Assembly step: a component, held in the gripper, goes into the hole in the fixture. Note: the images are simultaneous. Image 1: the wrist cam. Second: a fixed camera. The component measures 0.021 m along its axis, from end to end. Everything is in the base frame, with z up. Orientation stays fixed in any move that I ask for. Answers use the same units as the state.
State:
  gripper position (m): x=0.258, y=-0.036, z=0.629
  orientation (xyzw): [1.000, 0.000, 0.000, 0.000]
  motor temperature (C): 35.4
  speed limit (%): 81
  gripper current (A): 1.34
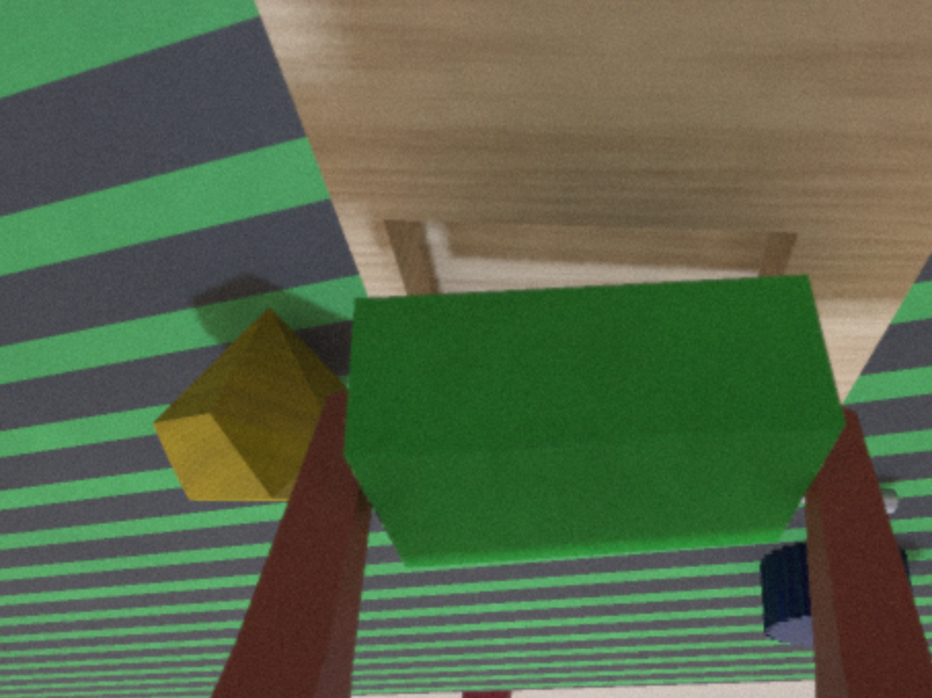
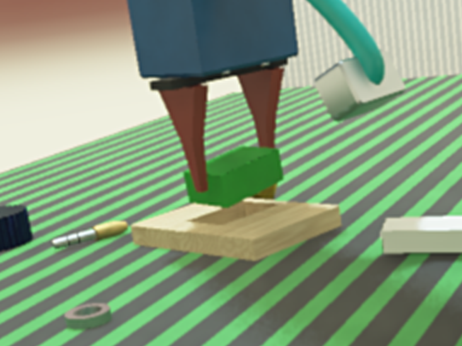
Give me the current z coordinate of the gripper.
0.629
